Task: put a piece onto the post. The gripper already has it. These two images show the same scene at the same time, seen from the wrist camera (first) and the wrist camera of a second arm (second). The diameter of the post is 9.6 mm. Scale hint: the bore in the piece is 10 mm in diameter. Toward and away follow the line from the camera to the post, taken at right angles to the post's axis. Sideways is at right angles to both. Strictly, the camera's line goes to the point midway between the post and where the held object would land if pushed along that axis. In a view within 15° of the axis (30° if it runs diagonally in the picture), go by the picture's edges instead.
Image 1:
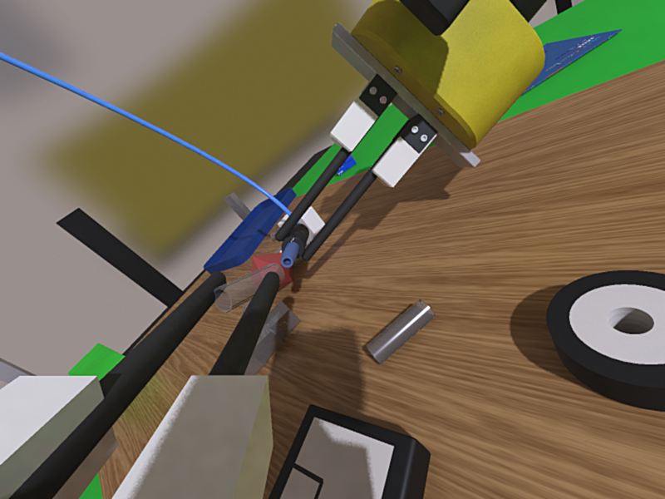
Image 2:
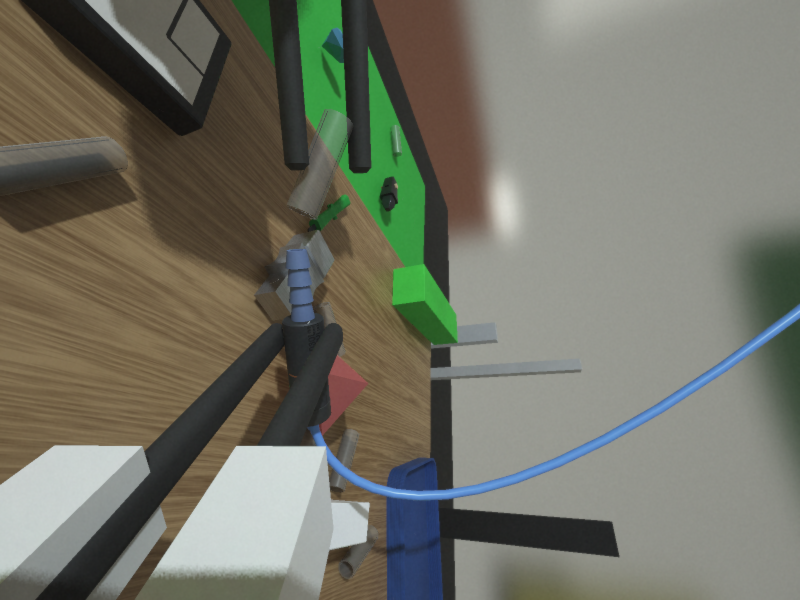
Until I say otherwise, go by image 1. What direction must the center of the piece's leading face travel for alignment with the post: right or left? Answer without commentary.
Right
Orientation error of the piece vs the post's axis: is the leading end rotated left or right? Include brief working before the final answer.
Leading end at (276, 273)
30 mm back along its center line: (237, 292)
If it were straight, that would be at (264, 297)
The difference has a component of 27.6 px left
At about 2.17 px/mm, that's 27.6 / 2.17 = 12.7 mm
Its back end leans asin(12.7 / 30) = 25° that way, so its leading end points right
Answer: Right
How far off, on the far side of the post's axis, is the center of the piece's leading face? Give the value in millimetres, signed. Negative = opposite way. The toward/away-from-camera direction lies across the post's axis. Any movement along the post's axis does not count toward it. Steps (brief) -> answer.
Image 1: leading end at (276, 273), post at (287, 261)
Image 2: leading end at (301, 213), post at (296, 250)
Let g be the gap along the axis, d the offset away from image 1's camera, and s the offset to the right in image 1
s ≈ -2.9 mm
In image 1 it looks 8.1 mm out along the axis: 0.37 g + 0.93 d + 0.02 s = 8.1
In image 2 it looks 14.1 mm out along the axis: 0.99 g + 0.13 d + 0.01 s = 14.1
Solving: g = 13.8 mm, d = 3.3 mm
Answer: 3.3
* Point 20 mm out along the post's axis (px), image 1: (281, 274)
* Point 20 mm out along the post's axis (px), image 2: (291, 196)
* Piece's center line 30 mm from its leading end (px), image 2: (330, 140)
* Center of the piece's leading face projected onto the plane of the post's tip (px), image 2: (304, 248)
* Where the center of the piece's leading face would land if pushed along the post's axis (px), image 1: (280, 264)
